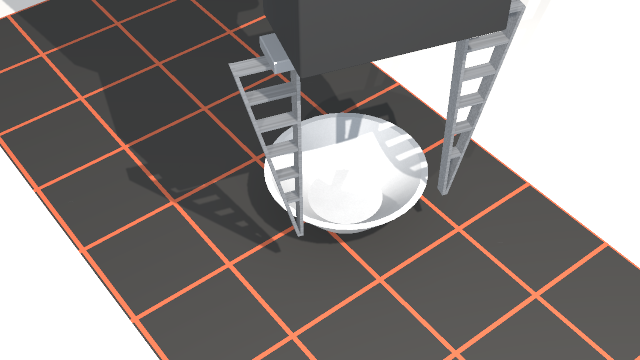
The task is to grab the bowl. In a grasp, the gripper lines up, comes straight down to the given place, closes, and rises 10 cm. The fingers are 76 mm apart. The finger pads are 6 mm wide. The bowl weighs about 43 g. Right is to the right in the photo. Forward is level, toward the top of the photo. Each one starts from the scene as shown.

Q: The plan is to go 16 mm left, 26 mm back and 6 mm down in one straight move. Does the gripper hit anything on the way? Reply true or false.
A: false

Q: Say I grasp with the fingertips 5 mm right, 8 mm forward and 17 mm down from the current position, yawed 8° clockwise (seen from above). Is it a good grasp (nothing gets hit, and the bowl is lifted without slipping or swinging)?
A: No.

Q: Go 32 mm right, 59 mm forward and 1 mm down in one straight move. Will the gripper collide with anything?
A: No.
